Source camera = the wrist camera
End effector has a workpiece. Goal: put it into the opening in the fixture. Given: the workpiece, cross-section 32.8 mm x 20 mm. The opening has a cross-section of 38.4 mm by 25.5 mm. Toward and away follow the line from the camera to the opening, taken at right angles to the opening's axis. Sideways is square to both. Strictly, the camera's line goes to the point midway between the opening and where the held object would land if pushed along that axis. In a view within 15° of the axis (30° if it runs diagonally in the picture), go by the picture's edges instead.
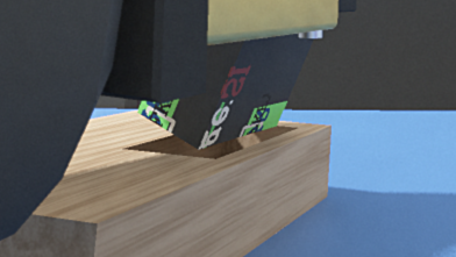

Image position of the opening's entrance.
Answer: (220, 137)
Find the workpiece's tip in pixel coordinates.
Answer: (213, 119)
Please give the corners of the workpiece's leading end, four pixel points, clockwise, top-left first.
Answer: (137, 112), (225, 96), (276, 126), (198, 149)
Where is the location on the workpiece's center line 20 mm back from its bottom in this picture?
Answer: (241, 53)
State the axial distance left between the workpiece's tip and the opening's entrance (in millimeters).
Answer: 3.9 mm
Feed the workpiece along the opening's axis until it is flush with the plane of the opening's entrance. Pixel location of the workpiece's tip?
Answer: (212, 134)
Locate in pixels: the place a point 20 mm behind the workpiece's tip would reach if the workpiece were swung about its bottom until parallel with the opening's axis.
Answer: (219, 46)
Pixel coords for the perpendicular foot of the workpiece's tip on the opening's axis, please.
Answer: (221, 122)
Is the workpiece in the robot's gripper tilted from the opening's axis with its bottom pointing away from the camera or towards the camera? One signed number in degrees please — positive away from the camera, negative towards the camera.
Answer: +13
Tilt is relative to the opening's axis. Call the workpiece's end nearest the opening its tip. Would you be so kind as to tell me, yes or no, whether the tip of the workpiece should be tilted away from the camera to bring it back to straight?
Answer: No
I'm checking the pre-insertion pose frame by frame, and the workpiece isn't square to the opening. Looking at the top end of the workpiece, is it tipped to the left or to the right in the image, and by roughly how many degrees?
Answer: To the right, about 17°
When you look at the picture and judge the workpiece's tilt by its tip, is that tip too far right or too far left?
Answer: The tip is too far left.
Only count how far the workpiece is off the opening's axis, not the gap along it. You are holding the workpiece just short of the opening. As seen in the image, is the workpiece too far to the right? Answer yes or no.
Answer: No
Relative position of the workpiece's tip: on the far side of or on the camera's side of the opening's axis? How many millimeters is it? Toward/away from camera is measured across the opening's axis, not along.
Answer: far side, 3.7 mm
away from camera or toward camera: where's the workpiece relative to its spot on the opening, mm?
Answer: away from camera, 3.7 mm
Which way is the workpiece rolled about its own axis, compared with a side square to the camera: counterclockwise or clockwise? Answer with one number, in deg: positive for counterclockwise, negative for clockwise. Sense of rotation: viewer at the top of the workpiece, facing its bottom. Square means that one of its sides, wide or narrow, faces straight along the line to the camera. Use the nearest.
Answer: -33
